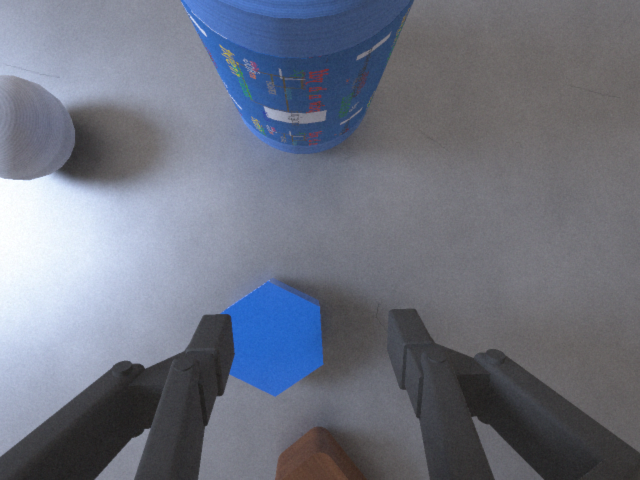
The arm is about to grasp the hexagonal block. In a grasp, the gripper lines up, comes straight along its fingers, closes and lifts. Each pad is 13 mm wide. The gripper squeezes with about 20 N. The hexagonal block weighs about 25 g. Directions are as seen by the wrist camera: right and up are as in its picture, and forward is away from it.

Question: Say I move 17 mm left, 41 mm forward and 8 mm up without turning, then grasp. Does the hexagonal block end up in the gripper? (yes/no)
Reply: yes
